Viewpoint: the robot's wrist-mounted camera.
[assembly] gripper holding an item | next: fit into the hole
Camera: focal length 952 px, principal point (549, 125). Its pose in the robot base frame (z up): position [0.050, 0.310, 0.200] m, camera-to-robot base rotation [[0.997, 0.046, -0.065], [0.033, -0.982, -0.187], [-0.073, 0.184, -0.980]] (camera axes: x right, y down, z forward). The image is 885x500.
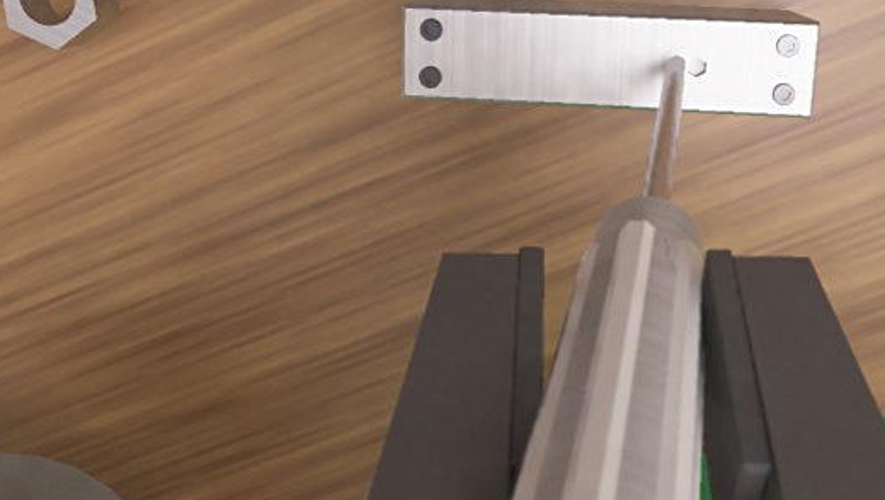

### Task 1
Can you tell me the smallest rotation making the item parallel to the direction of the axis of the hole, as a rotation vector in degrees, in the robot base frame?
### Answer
[-11, 5, 0]

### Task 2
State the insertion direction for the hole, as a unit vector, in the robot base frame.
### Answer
[0.00, 0.00, -1.00]

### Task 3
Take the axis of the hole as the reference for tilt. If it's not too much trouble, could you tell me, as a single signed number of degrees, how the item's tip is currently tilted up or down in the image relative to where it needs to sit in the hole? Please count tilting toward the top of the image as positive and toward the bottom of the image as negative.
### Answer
+11°

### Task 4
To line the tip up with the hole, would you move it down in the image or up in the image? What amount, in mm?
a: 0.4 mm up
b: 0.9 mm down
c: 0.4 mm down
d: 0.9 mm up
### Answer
b

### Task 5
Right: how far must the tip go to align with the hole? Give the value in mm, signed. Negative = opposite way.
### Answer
+3.7

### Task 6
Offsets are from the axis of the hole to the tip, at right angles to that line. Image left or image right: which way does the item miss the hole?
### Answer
Image left

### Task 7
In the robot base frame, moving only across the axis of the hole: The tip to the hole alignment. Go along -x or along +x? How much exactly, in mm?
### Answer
+x, 3.7 mm

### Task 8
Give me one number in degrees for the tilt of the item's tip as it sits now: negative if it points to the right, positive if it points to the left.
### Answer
-6°

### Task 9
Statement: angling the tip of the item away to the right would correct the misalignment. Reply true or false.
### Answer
false

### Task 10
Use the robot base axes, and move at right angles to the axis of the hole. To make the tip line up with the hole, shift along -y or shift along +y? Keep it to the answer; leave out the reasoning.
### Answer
-y
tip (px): (676, 63)
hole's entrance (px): (697, 67)
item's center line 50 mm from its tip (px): (658, 183)
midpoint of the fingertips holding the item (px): (620, 296)
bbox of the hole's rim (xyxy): [687, 57, 706, 77]
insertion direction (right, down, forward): [0.07, -0.18, 0.98]
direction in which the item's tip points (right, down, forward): [0.17, -0.36, 0.92]
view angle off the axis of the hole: 8°

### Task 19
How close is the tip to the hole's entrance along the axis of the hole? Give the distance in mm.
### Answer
Unclear from nearly end-on: roughly 0 to 16 mm. A side view would help.
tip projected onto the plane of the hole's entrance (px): (676, 61)
